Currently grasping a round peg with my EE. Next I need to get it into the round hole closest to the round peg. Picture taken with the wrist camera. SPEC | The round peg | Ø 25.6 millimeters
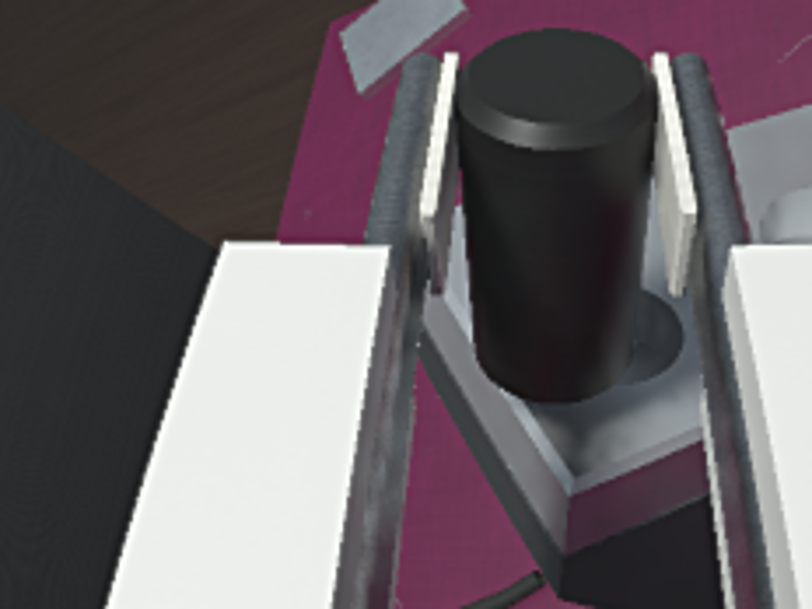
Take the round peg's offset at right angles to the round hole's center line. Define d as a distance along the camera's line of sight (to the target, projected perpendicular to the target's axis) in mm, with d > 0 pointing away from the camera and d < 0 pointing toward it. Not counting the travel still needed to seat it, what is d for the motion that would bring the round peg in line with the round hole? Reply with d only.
13

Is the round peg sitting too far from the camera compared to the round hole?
No

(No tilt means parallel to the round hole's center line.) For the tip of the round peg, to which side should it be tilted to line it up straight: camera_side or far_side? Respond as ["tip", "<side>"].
["tip", "camera_side"]

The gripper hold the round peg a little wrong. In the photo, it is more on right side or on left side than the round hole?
Left side

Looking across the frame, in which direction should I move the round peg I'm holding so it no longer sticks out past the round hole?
To the right.

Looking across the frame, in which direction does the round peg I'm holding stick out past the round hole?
To the left.
